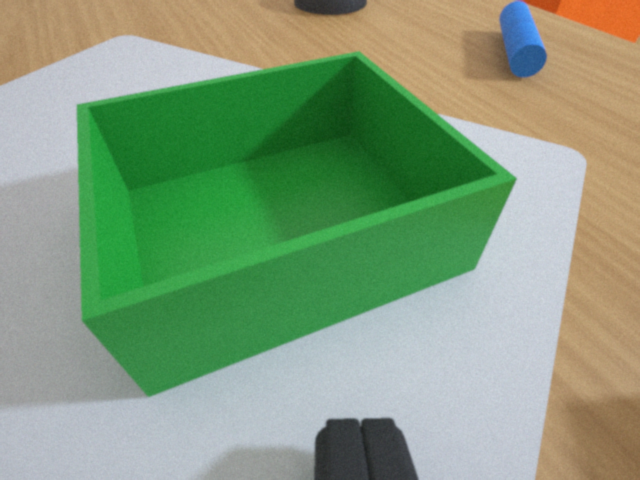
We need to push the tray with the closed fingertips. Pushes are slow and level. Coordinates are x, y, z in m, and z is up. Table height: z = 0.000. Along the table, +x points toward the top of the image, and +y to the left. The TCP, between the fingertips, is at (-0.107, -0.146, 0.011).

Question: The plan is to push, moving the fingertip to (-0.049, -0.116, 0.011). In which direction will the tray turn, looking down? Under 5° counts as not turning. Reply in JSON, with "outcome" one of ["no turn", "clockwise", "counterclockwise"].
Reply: {"outcome": "clockwise"}

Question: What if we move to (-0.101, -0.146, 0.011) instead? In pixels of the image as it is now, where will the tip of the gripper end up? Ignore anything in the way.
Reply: (358, 418)

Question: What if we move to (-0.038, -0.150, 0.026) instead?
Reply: (359, 211)
